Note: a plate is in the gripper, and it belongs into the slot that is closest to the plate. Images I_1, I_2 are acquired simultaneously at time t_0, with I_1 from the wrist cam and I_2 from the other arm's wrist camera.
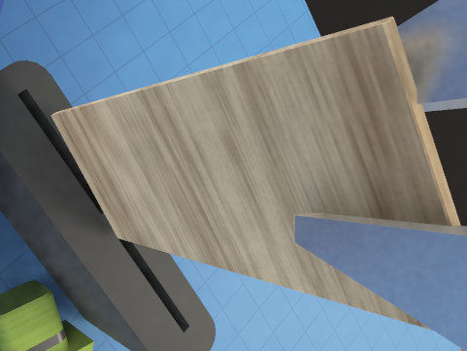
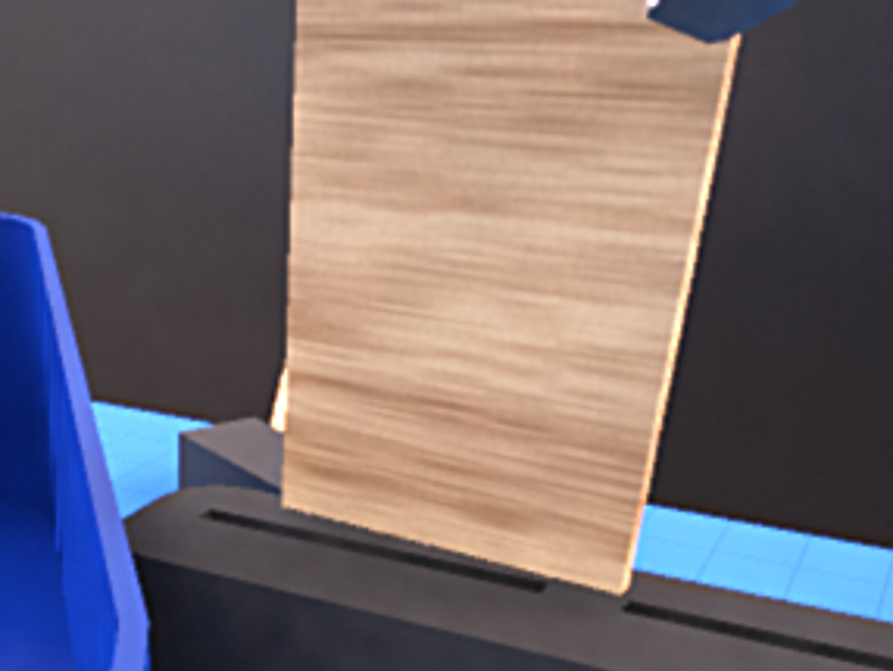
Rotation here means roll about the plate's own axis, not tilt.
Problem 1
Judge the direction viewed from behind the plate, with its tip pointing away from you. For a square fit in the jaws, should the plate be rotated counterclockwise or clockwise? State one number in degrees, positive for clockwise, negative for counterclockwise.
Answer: 31

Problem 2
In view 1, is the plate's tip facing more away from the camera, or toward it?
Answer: away

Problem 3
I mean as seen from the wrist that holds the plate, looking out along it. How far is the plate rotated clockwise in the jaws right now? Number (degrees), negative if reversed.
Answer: -31

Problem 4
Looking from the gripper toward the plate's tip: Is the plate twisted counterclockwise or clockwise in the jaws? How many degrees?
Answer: 31° counterclockwise
